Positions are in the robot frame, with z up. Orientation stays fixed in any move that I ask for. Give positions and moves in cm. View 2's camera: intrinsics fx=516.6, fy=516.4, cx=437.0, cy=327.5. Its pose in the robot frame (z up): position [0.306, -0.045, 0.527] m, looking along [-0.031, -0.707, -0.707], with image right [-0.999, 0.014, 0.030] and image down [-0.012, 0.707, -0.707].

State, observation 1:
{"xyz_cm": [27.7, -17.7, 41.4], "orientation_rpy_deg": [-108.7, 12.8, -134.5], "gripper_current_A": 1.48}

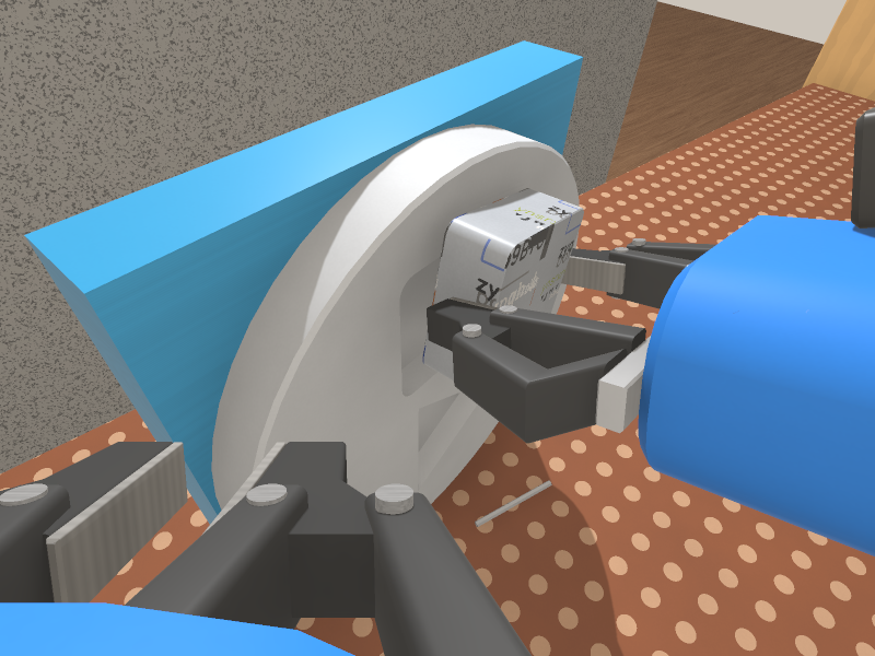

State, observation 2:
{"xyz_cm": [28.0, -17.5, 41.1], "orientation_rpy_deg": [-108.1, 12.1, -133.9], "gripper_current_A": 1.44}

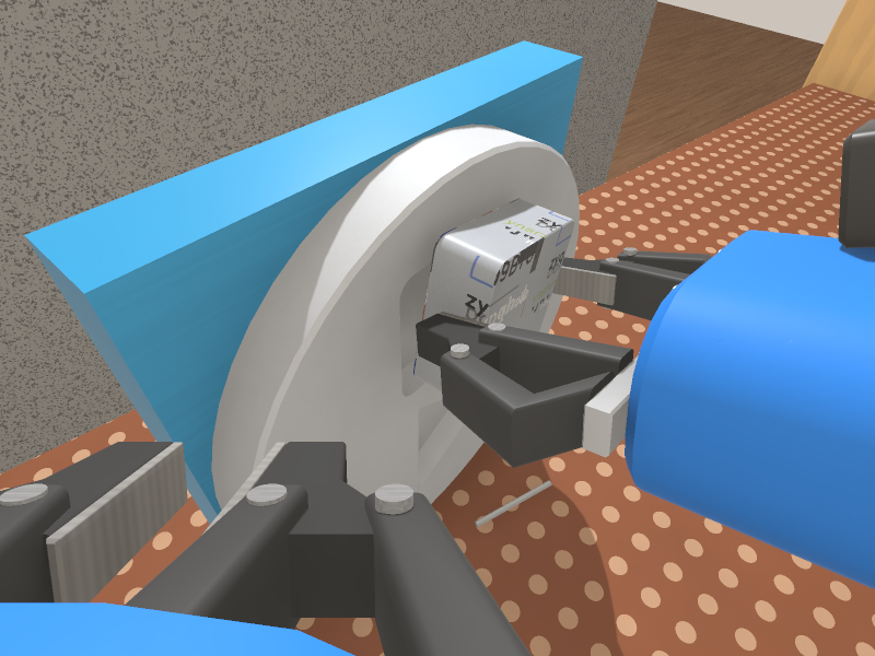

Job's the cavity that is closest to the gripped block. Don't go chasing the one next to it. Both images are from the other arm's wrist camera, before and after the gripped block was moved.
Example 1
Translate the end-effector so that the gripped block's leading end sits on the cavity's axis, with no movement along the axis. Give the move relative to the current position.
[0.0, 0.0, -1.3]
